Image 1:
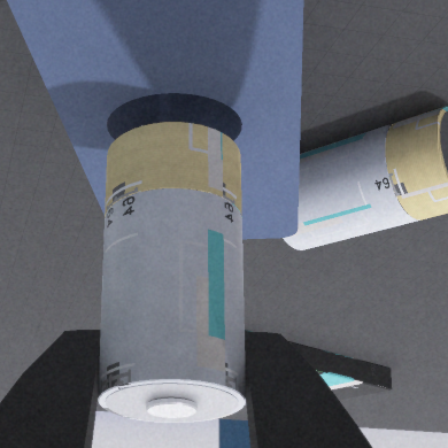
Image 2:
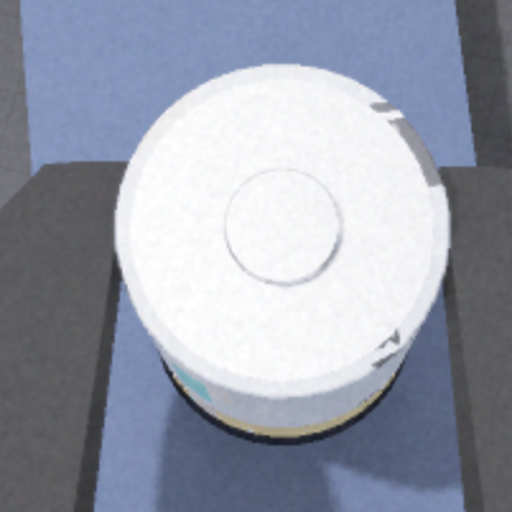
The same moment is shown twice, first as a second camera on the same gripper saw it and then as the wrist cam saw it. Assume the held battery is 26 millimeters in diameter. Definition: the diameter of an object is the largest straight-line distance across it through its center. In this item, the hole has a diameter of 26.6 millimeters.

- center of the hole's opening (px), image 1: [174, 127]
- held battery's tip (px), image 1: [173, 157]
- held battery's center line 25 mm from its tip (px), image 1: [172, 274]
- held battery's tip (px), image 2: [283, 304]
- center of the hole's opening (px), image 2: [282, 315]
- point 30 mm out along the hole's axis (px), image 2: [283, 248]
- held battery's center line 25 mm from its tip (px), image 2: [282, 271]
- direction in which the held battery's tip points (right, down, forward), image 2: [0.02, 0.20, 0.98]
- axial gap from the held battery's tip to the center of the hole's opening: 7 mm
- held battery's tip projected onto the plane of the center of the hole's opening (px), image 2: [283, 317]
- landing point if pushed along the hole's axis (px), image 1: [174, 126]
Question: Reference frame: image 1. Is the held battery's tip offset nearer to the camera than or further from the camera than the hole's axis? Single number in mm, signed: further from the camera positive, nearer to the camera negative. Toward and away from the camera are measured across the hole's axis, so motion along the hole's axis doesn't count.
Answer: 0
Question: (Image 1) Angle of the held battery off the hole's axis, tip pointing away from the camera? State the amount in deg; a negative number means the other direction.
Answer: 4.8
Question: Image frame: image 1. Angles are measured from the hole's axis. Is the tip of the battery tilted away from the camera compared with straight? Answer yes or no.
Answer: yes
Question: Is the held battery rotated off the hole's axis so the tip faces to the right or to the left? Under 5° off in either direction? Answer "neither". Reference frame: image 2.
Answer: neither
